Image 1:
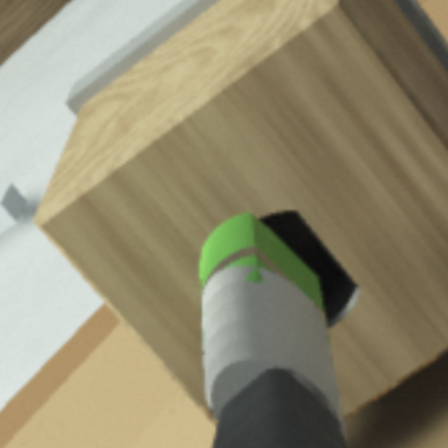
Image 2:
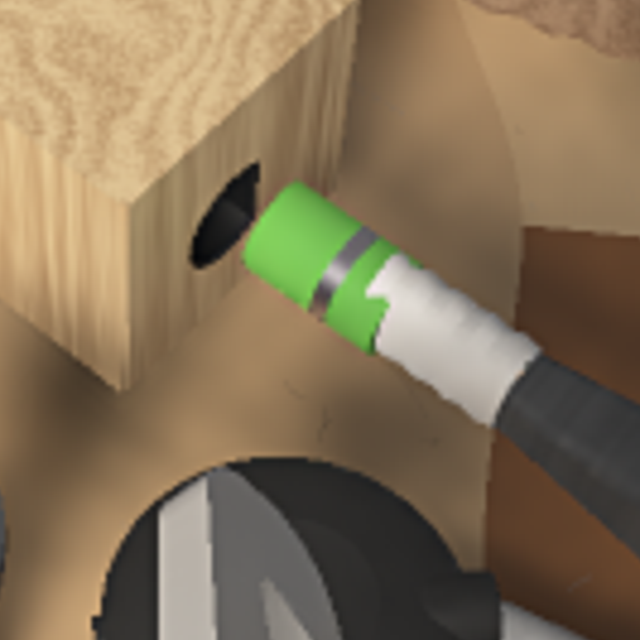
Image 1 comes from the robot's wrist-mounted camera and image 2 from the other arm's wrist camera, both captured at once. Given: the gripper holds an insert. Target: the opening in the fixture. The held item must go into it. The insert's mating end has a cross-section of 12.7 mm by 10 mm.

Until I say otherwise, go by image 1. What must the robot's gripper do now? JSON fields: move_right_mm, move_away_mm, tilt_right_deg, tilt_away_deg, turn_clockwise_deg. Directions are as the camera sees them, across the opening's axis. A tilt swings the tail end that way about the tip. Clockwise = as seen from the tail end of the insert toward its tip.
{"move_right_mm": 3.7, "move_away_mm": 4.0, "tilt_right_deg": -4, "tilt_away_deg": -1, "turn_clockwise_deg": 5}
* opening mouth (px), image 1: (293, 275)
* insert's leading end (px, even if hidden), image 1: (259, 264)
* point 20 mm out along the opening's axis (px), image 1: (292, 353)
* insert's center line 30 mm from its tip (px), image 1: (275, 398)
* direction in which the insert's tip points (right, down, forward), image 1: [-0.09, -0.44, 0.89]
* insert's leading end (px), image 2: (274, 221)
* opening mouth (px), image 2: (231, 215)
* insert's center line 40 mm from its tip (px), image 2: (565, 423)
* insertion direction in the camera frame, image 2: [-0.73, -0.54, 0.42]
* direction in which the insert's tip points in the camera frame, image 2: [-0.76, -0.55, 0.35]
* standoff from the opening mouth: 6.7 mm
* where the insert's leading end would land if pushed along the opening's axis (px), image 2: (230, 190)
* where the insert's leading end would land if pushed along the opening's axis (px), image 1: (260, 240)
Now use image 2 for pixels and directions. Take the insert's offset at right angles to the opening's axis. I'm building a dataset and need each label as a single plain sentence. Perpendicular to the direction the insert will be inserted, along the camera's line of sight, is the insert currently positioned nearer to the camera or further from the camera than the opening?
It is positioned nearer to the camera.
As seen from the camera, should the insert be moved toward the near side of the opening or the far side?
far
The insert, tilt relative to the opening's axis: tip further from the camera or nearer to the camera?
nearer
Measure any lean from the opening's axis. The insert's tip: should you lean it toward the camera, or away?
away
